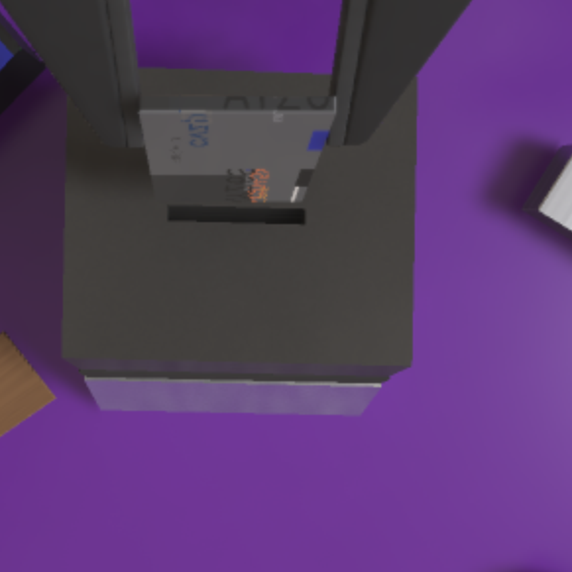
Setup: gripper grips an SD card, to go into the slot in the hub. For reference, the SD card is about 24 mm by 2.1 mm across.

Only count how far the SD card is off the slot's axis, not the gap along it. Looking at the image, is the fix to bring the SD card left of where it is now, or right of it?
The fix is to bring it right.
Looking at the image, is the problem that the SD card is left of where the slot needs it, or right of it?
It's left of it.
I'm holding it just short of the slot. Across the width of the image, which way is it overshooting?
To the left.
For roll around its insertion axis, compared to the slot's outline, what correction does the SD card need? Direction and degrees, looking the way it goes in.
Clockwise 2°
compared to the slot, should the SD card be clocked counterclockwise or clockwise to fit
clockwise
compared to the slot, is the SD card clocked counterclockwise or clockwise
counterclockwise
